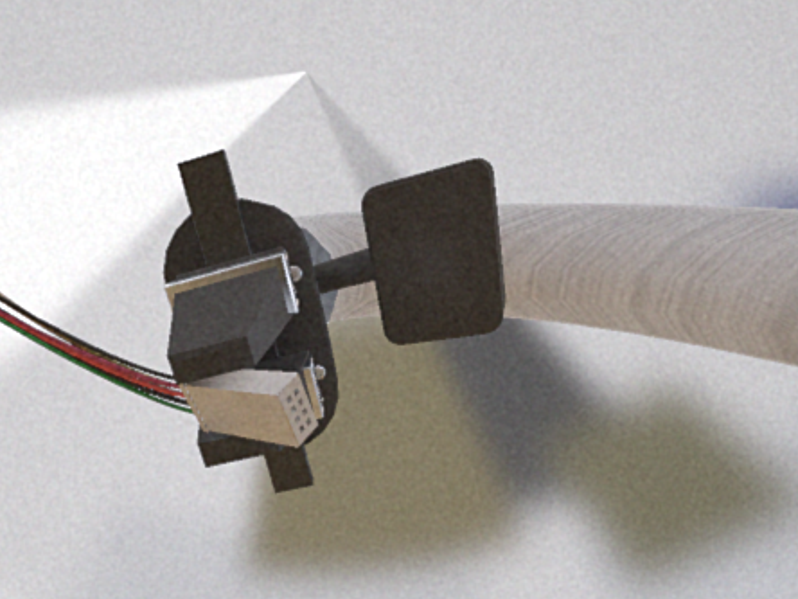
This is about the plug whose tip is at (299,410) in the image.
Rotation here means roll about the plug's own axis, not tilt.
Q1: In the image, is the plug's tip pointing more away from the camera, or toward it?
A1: Toward
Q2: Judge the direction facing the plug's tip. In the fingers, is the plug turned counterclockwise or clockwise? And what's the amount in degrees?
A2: 13° counterclockwise
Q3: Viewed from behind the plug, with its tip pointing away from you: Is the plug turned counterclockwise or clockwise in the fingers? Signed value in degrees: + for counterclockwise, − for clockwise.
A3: -13
